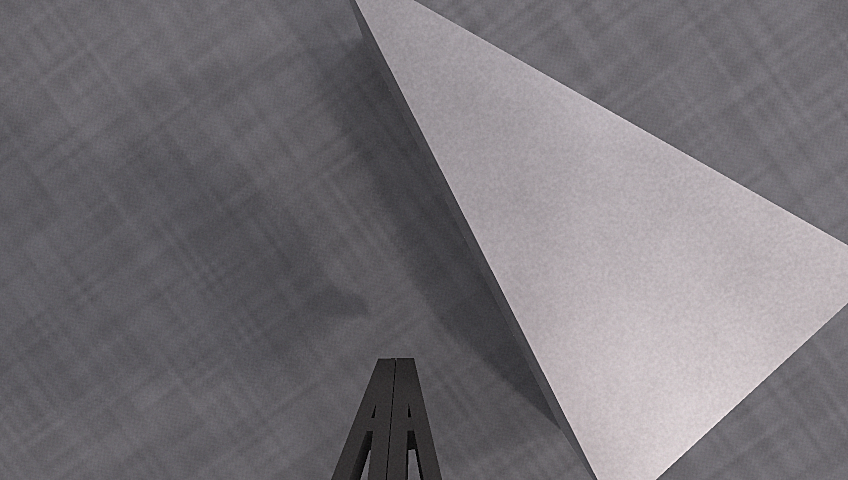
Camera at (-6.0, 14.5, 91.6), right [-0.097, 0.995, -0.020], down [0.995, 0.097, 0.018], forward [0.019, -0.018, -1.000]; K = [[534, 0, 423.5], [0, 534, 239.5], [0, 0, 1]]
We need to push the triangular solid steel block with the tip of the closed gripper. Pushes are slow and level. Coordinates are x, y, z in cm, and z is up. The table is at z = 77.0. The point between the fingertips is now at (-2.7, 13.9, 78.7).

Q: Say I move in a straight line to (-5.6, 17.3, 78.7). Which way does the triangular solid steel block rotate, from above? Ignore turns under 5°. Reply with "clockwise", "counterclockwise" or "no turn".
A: no turn

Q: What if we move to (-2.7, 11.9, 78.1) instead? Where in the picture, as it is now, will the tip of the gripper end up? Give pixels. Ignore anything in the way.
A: (320, 351)

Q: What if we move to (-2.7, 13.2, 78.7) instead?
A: (369, 362)

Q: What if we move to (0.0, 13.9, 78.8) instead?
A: (386, 473)

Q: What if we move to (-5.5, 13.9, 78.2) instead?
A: (408, 249)
